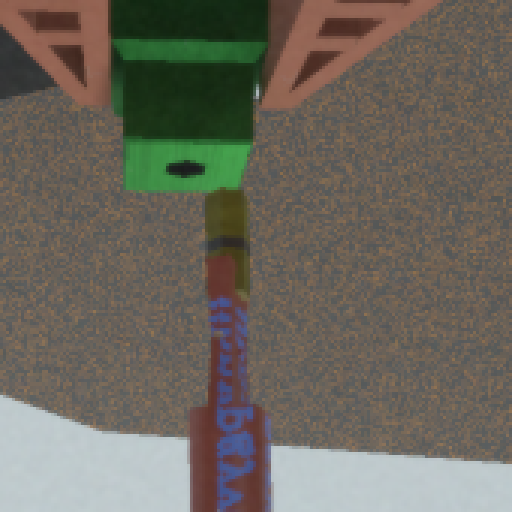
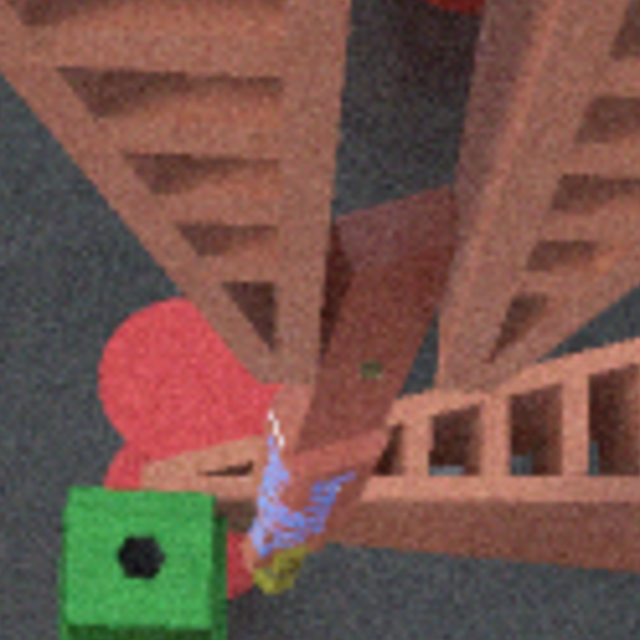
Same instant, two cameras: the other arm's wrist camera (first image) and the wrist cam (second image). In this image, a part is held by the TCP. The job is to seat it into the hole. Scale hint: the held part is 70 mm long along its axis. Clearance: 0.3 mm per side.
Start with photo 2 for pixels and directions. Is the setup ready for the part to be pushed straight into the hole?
No. Swing the part's tail end 4° to the left, pivoting on its tip. Roll it 21° clockwise, as seen from its tail end. Move the part 13.7 mm to the left and 3.7 mm further from the camera. Then guide it straight in.
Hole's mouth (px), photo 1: (185, 168)
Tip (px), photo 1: (226, 195)
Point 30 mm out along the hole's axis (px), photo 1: (183, 419)
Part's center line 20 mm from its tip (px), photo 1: (229, 380)
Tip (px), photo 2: (273, 572)
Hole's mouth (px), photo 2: (141, 557)
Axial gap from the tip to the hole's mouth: 8.1 mm
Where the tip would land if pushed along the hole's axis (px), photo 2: (270, 598)
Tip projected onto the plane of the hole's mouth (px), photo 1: (227, 119)
